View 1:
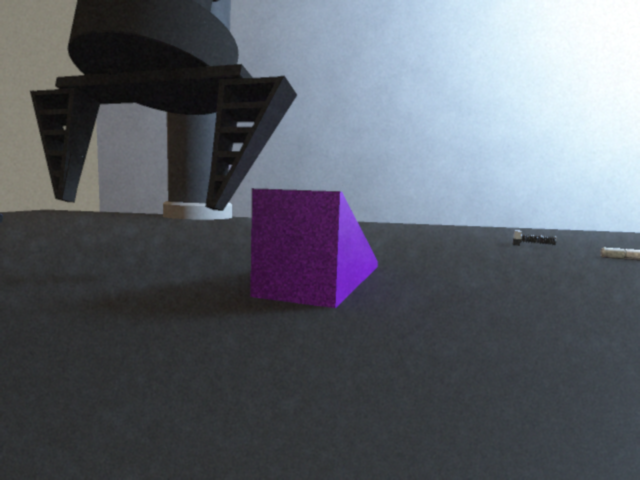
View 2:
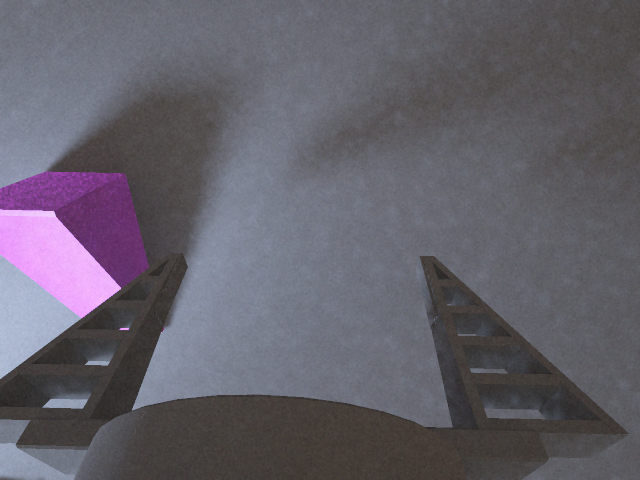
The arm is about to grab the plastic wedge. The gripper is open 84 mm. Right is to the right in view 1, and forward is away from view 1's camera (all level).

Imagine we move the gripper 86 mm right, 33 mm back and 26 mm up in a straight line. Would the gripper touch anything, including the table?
No.
